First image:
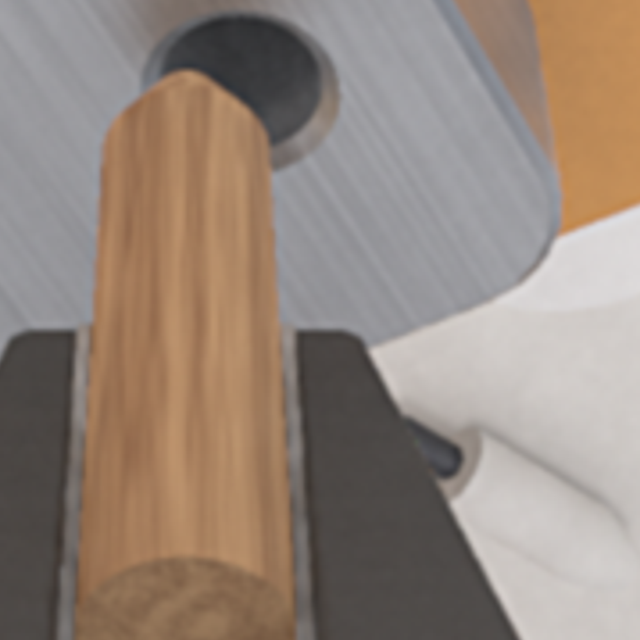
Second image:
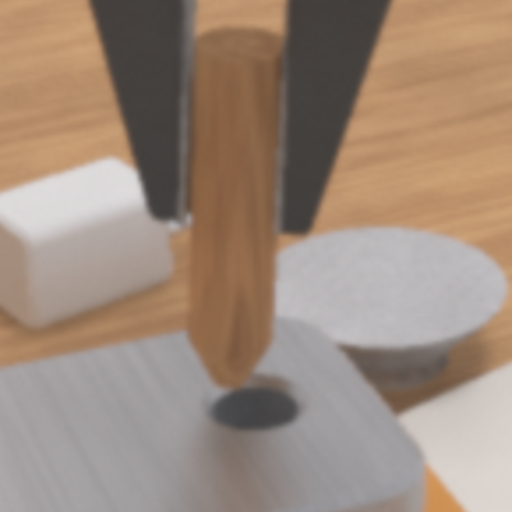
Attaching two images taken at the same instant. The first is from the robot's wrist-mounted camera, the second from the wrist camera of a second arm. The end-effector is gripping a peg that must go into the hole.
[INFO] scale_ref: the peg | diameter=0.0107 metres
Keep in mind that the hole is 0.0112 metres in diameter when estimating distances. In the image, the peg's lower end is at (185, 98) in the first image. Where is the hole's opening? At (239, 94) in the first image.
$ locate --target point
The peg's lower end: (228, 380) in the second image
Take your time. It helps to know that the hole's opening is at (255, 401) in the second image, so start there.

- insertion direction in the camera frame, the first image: [0.06, -0.49, 0.87]
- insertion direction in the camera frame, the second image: [0.04, 0.85, 0.53]
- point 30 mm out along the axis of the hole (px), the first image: (221, 403)
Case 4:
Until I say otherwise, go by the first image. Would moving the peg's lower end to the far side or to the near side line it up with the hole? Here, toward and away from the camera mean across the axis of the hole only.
far side
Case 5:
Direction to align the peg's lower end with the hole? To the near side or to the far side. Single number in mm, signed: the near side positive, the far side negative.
-0.9
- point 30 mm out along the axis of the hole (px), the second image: (251, 185)
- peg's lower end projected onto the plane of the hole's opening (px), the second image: (229, 395)
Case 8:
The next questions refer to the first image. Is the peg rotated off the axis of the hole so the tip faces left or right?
left
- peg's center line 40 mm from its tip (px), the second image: (239, 85)
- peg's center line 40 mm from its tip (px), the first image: (185, 557)
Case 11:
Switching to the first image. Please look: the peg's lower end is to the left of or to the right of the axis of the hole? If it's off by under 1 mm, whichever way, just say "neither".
left
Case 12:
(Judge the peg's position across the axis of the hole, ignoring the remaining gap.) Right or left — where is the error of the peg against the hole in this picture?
Left
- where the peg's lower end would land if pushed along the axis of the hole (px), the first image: (187, 79)
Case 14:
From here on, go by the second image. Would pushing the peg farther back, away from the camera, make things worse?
Yes
